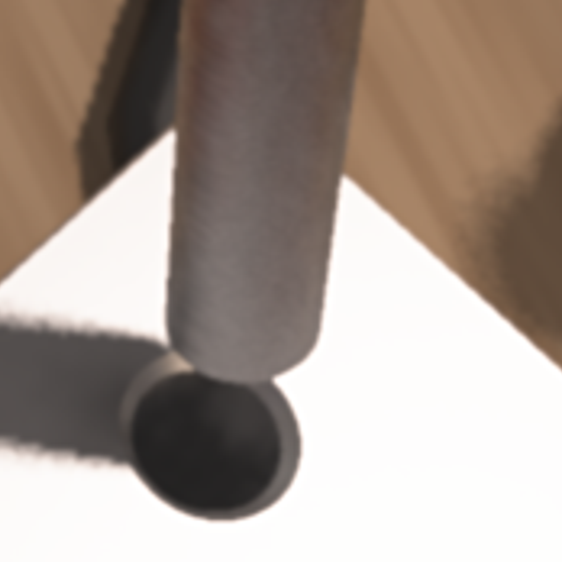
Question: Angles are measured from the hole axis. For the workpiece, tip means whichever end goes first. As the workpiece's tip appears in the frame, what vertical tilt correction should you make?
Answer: Tip tilted up
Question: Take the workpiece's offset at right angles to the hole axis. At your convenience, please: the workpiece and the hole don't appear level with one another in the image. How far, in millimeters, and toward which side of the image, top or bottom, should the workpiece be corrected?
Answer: Toward the bottom, 5 mm
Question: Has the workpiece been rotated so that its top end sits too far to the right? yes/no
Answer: no
